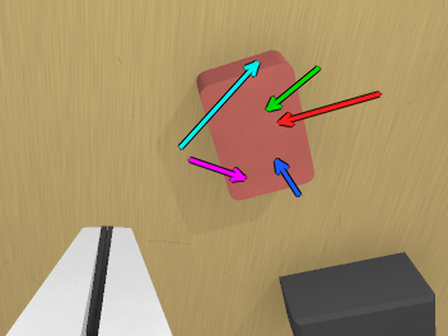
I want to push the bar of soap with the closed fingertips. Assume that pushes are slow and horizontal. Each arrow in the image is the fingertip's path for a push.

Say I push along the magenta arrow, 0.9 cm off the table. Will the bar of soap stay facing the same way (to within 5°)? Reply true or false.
false
